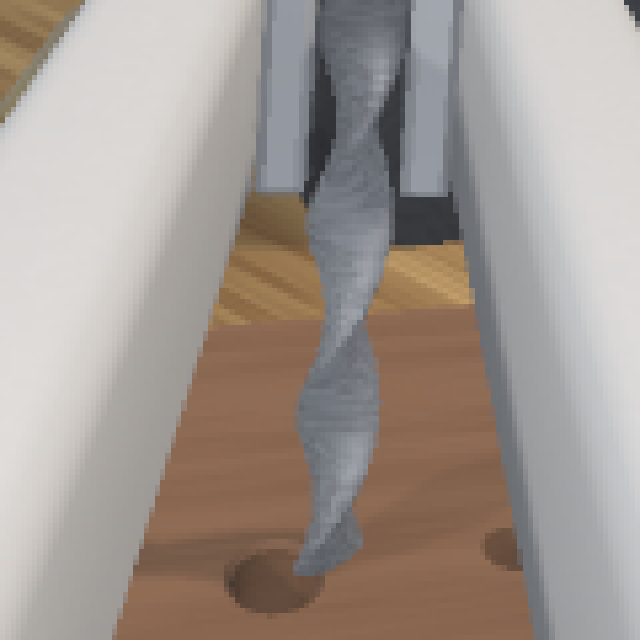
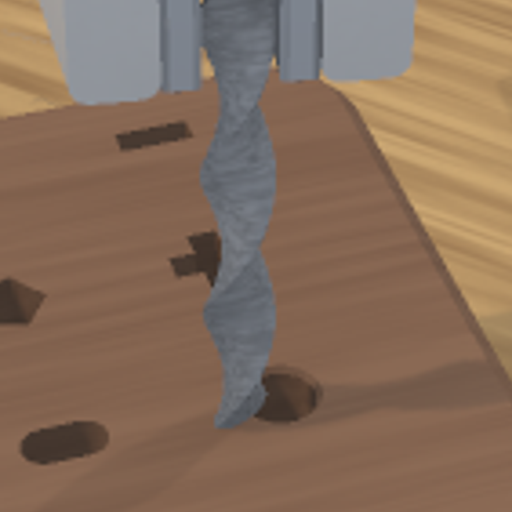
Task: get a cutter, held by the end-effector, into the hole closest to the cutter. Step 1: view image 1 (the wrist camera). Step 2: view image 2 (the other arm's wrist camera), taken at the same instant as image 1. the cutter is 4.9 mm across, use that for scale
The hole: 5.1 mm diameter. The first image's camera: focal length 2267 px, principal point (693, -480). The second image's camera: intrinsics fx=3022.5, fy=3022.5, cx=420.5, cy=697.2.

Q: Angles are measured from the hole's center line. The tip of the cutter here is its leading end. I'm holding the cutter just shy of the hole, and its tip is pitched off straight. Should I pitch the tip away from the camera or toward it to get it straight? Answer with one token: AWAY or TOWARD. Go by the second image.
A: TOWARD

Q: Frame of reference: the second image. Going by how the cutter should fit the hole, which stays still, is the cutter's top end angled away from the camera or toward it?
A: The top end is angled 4 degrees toward the camera.

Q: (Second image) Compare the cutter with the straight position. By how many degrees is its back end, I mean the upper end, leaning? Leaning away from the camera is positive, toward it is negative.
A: -4°

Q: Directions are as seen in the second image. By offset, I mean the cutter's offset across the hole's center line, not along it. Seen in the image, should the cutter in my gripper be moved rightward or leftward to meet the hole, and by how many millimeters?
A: Rightward, 3 mm

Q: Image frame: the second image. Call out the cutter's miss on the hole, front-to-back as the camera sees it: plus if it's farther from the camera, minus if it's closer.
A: -2 mm

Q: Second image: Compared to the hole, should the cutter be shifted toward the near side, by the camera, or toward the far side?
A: Toward the far side, 2 mm.

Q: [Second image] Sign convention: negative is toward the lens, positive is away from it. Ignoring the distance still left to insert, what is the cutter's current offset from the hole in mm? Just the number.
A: -2
